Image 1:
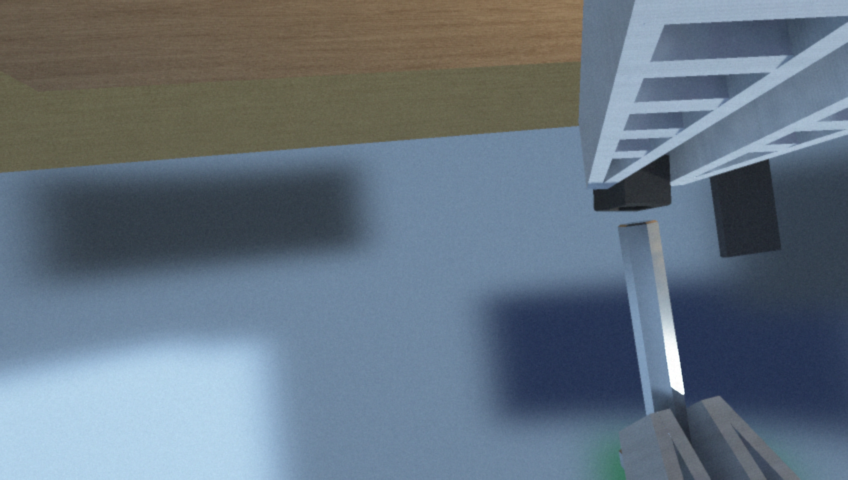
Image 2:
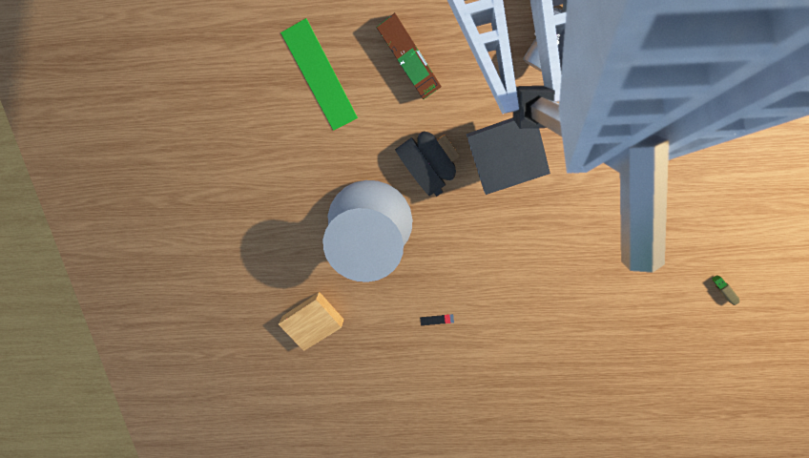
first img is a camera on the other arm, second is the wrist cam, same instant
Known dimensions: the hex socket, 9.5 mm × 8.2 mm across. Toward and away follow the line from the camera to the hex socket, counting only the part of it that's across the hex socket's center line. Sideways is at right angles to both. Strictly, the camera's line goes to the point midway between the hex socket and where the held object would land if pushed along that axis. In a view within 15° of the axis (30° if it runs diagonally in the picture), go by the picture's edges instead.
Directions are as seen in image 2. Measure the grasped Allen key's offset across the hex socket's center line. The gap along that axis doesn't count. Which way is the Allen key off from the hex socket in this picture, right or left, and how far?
Right, 1 mm
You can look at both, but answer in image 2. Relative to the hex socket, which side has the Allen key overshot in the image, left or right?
Right
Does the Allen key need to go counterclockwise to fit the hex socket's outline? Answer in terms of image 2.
No
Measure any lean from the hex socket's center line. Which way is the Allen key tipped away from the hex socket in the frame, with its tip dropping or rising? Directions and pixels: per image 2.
rising
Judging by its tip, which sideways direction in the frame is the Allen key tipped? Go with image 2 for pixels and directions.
Left
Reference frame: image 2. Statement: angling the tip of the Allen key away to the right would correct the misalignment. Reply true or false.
true
